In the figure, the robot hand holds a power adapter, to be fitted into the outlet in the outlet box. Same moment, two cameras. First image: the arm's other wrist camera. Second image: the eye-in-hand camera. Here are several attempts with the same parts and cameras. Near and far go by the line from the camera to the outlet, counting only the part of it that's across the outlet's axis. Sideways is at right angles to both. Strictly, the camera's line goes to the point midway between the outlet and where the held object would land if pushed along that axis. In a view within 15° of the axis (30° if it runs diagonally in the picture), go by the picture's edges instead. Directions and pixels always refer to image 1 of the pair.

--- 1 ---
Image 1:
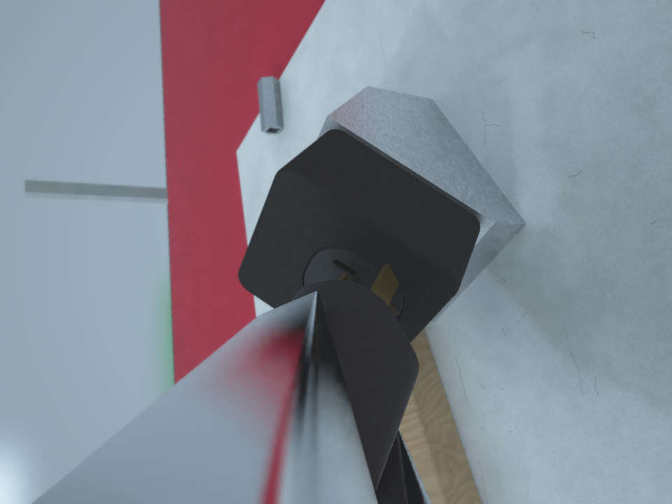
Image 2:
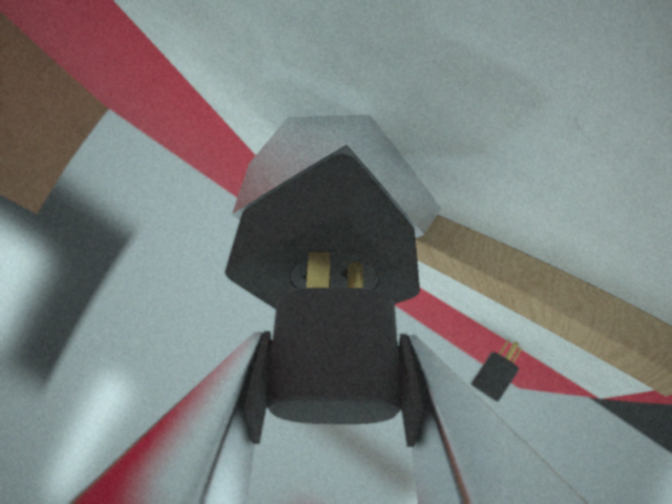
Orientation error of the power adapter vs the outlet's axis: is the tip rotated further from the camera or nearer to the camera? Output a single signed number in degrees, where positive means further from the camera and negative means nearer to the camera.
-2

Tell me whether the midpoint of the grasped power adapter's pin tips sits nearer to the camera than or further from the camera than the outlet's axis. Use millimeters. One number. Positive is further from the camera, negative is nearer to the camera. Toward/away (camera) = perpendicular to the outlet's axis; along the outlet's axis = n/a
-6.2
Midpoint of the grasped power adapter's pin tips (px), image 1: (379, 292)
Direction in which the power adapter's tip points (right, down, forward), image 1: [0.40, -0.57, 0.72]
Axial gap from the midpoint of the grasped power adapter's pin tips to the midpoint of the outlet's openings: 0.5 mm

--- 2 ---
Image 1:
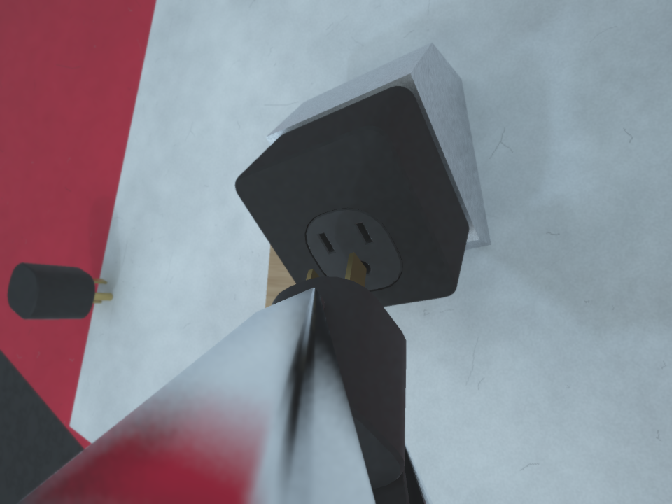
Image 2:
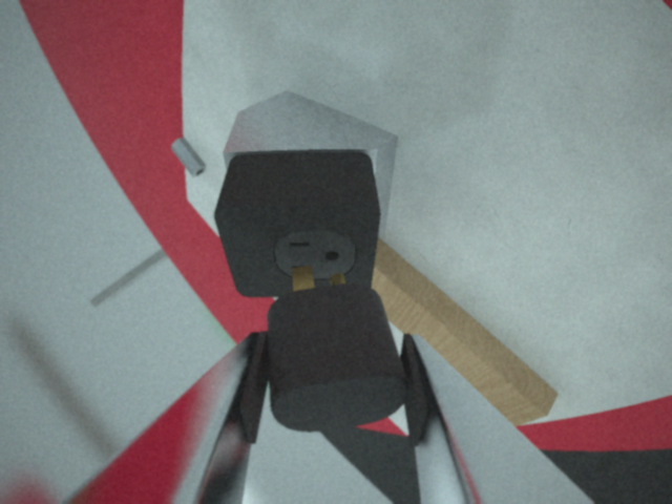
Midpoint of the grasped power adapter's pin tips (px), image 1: (347, 281)
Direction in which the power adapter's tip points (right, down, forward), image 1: [0.13, -0.63, 0.76]
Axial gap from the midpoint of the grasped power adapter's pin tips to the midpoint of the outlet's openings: 11.6 mm

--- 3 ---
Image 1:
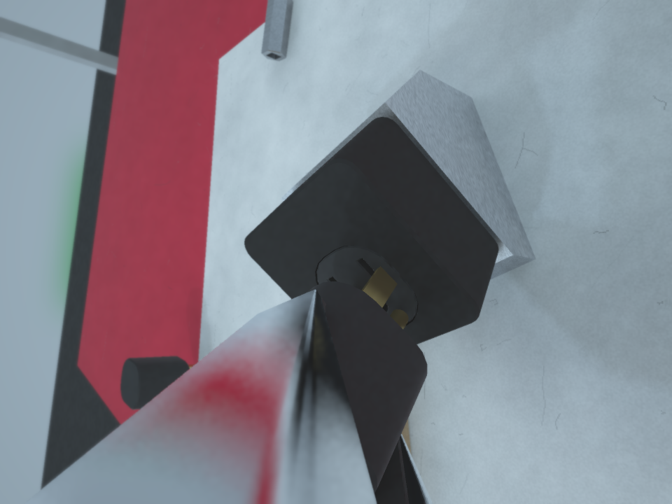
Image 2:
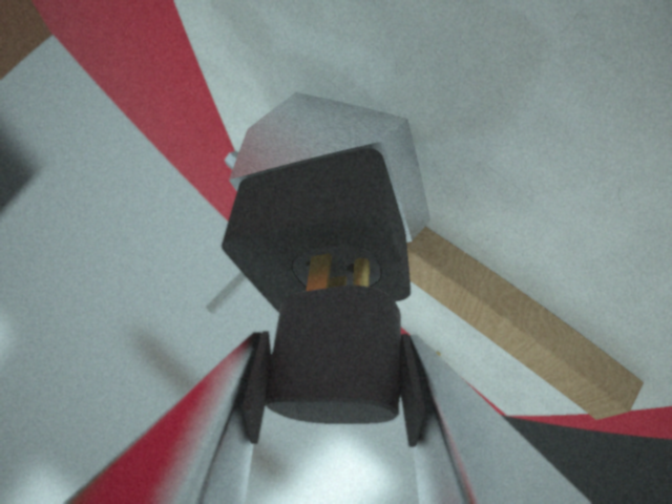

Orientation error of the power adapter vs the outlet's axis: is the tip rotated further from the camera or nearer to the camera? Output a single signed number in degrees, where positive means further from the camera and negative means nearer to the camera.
1

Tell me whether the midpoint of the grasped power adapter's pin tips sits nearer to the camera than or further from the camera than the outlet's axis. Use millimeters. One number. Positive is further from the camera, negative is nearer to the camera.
-2.8
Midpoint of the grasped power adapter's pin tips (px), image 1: (385, 299)
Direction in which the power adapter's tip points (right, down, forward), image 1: [0.45, -0.51, 0.73]
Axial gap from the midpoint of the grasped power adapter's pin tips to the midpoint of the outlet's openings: 1.2 mm
